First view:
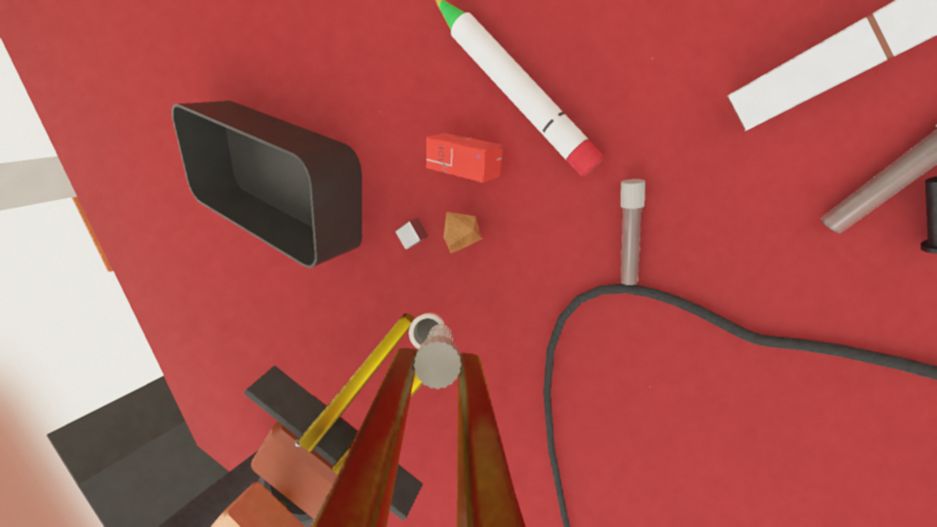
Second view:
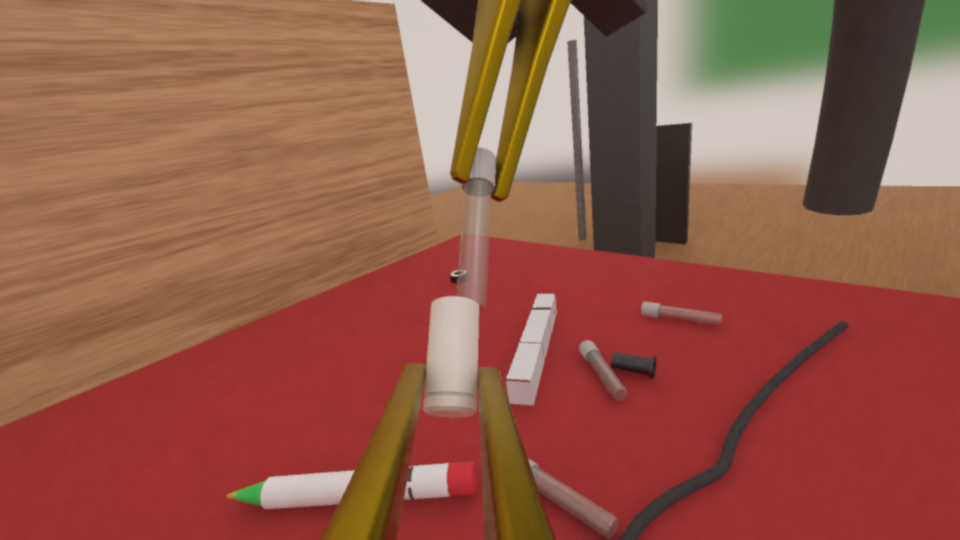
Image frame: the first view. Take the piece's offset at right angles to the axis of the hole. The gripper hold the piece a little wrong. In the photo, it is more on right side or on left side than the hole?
Right side

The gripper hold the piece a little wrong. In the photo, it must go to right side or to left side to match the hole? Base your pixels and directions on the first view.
Left side

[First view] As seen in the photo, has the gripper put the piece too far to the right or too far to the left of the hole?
It has put it too far to the right.

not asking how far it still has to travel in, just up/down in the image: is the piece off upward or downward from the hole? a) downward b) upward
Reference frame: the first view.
a

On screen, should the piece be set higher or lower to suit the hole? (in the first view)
higher

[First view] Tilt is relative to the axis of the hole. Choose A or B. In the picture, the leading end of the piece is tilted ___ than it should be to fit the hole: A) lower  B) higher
B

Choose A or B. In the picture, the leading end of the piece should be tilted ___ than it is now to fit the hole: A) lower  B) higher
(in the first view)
A

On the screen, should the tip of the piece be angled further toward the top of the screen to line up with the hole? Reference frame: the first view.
No
